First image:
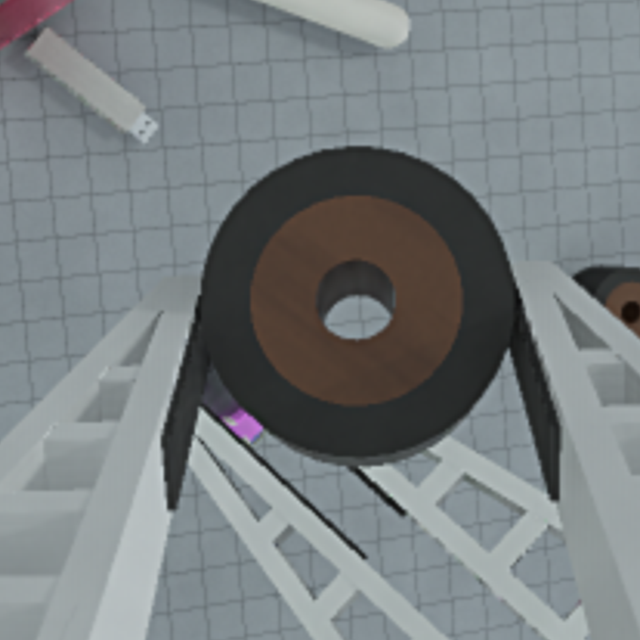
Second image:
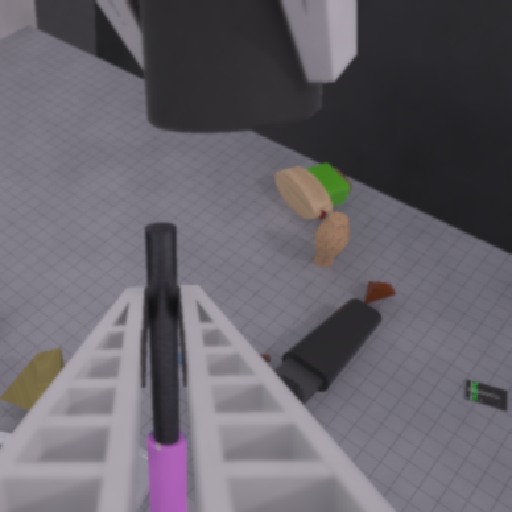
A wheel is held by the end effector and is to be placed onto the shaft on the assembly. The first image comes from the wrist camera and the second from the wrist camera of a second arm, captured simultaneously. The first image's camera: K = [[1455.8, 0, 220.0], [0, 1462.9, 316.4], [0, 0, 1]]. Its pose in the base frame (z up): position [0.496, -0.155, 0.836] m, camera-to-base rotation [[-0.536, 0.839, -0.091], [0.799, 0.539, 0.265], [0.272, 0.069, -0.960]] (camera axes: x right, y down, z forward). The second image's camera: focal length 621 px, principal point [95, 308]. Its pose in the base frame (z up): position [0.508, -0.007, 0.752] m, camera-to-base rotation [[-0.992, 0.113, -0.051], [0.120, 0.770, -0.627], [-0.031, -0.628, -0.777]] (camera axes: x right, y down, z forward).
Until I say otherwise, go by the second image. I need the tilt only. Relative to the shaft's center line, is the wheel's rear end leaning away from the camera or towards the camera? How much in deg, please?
1 degree away

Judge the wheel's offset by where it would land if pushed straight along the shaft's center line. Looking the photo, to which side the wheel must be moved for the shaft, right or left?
Left

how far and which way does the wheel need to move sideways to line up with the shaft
13.9 mm left

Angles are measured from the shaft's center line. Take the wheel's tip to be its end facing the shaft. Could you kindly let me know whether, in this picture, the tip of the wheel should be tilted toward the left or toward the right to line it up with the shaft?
The tip should be tilted toward the left.

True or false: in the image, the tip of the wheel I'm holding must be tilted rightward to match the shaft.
False

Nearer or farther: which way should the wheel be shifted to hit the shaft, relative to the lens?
Farther
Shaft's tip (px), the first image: [192, 352]
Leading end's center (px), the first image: [358, 330]
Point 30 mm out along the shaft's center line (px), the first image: [168, 316]
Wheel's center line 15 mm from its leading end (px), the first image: [356, 309]
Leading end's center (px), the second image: [231, 116]
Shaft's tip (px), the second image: [160, 227]
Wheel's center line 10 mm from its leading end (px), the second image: [231, 55]
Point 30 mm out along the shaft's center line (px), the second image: [156, 85]
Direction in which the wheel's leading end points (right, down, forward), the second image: [0.10, 0.89, 0.44]
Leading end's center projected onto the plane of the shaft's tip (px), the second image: [228, 253]
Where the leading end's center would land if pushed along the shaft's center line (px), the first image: [353, 359]
